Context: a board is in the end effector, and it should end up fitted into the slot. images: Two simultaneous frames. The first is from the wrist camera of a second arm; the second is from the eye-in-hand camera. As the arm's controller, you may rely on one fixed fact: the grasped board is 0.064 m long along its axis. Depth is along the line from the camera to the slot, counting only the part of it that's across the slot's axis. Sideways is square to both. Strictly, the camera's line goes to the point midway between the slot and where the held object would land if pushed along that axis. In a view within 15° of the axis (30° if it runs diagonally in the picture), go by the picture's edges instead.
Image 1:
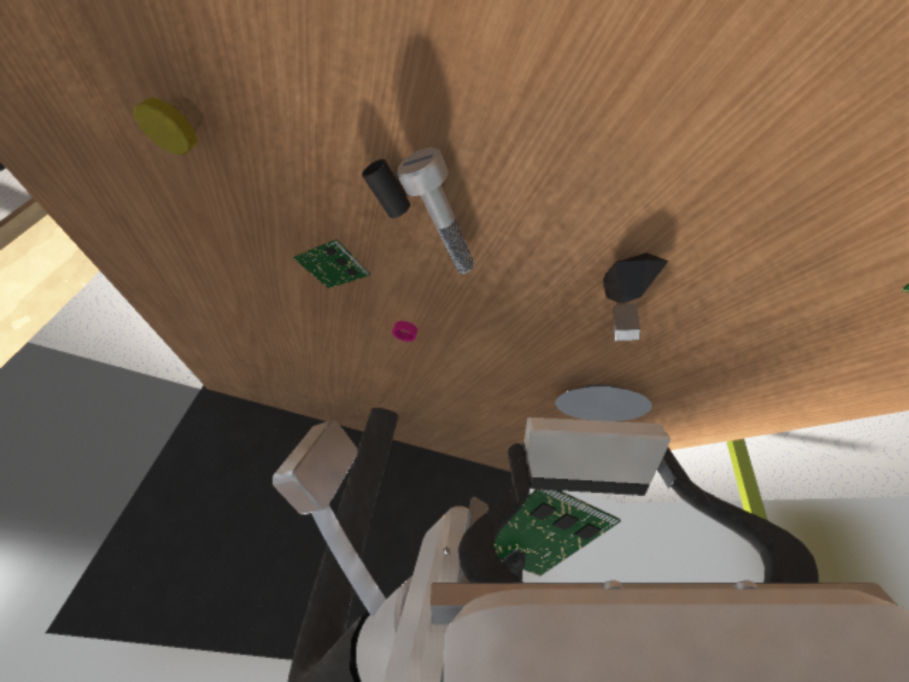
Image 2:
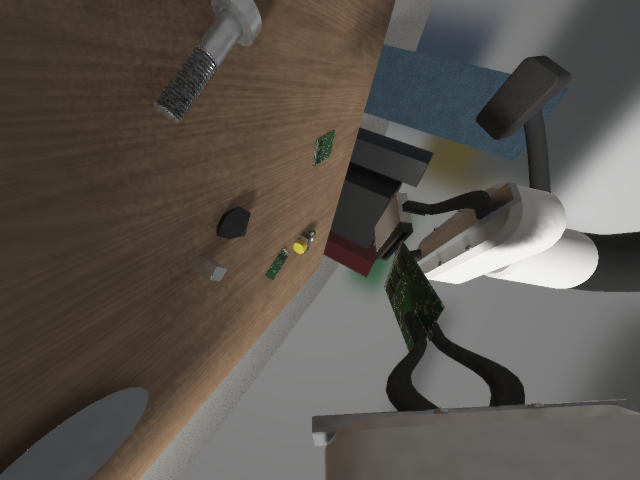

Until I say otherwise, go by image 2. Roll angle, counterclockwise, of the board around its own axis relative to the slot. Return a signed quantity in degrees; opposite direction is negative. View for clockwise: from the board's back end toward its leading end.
-1
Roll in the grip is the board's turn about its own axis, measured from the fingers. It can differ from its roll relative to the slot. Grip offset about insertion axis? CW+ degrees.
+9°
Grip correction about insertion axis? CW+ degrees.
-9°
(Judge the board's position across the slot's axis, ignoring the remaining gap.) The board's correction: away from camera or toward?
Toward the camera.
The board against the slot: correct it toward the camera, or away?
toward the camera
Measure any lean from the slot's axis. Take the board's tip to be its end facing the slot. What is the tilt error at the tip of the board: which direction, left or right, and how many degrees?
Left, 13°
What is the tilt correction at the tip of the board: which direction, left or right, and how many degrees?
Right, 13°
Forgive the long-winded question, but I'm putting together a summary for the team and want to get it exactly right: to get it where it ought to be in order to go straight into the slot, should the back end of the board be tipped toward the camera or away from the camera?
Away
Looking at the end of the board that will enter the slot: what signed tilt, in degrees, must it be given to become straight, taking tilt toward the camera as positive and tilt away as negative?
28°
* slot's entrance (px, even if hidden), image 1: (580, 483)
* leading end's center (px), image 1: (583, 502)
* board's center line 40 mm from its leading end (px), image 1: (531, 541)
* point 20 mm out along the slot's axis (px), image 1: (572, 510)
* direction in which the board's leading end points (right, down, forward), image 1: [0.51, -0.74, -0.43]
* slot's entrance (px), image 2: (392, 247)
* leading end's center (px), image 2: (392, 264)
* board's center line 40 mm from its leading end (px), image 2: (411, 303)
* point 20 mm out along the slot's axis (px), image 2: (395, 271)
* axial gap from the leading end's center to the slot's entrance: 13 mm
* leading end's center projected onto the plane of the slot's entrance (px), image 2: (391, 249)
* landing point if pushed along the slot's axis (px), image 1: (589, 484)
